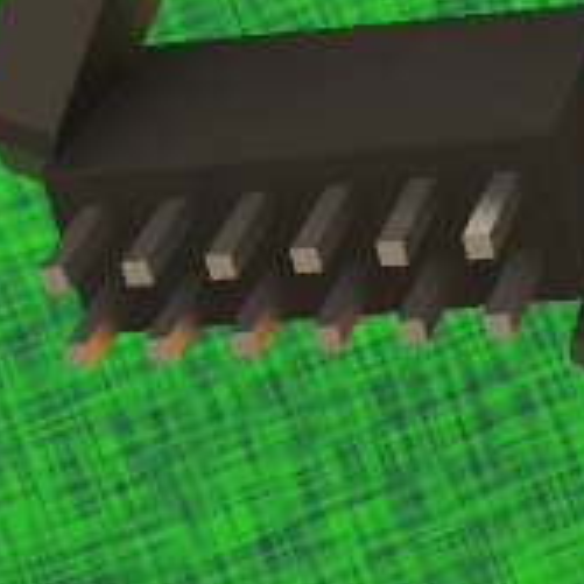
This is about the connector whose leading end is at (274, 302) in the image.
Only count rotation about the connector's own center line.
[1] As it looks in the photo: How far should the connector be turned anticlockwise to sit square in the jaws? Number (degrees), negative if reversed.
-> -26
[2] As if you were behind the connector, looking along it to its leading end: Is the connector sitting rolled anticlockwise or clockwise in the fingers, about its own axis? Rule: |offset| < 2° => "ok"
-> clockwise
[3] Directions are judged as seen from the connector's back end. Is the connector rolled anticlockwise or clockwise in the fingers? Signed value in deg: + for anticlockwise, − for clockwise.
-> -26
